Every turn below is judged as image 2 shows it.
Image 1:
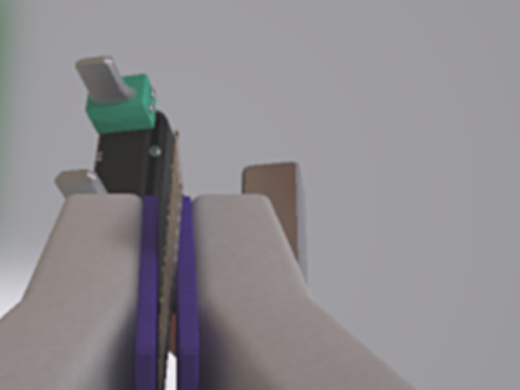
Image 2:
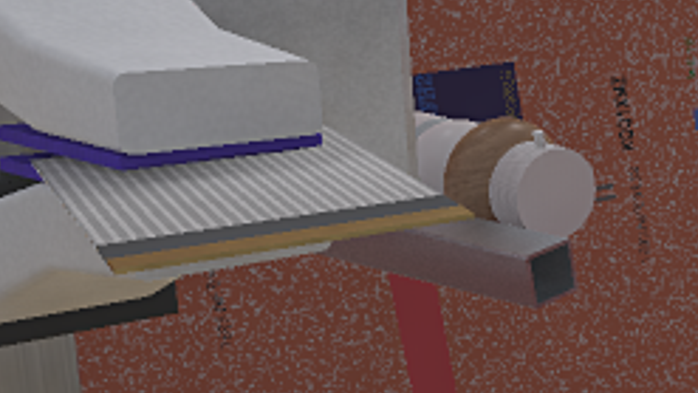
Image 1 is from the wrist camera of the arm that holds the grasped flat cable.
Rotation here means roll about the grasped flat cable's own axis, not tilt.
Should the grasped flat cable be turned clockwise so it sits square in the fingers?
Yes
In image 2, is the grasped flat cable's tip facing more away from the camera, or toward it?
Toward
